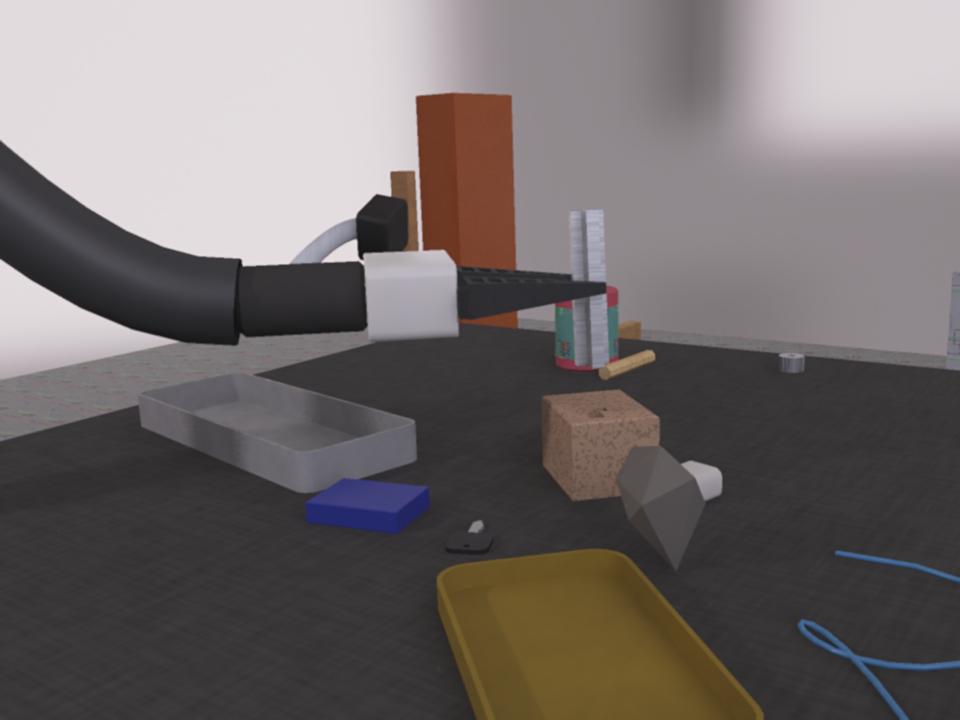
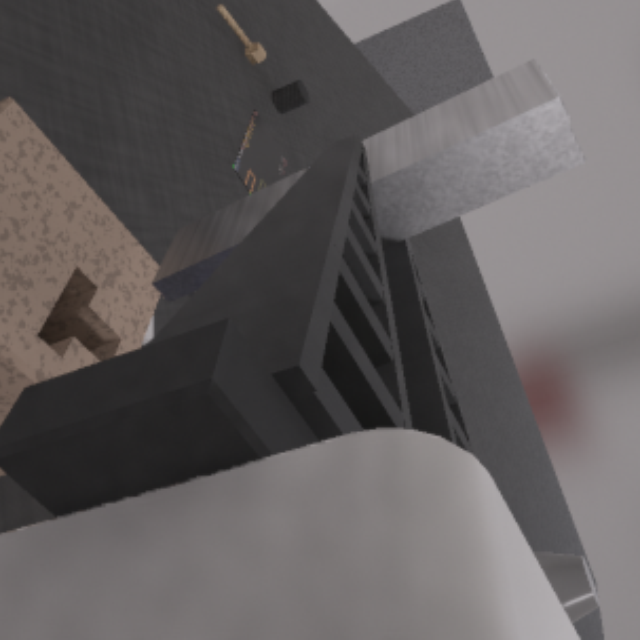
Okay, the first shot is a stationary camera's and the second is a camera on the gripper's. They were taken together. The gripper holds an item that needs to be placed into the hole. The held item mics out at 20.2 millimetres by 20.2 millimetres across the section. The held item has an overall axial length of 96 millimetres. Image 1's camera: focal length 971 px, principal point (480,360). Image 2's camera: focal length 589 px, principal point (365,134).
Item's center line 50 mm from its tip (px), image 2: (369,203)
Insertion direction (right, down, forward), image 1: [0.03, 0.98, 0.21]
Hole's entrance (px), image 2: (88,326)
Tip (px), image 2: (189,284)
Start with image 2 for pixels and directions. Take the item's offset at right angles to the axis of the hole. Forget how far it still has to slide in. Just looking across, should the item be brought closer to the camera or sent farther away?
closer
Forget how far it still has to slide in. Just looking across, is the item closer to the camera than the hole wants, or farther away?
farther away
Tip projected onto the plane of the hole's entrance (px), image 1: (595,412)
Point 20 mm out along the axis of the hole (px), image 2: (154,302)
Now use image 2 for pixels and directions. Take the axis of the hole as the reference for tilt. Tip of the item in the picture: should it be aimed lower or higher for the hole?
higher
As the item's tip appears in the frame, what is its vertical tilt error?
Tip tilted down
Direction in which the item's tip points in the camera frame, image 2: [-0.87, 0.42, 0.24]
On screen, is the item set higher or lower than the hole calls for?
higher
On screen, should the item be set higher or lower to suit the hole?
lower
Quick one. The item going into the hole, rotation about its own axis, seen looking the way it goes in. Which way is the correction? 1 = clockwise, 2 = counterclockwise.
2
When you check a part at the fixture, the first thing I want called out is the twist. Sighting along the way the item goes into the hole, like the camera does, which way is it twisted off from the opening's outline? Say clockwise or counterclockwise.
clockwise
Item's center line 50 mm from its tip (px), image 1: (591,285)
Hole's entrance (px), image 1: (592,413)
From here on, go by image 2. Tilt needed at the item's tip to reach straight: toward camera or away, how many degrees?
Toward, 3°
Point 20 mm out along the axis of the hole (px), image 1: (592,381)
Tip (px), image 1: (594,366)
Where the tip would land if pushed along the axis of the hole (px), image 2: (90,321)
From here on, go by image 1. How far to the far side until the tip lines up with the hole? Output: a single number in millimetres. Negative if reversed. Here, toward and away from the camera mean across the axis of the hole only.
-0.6
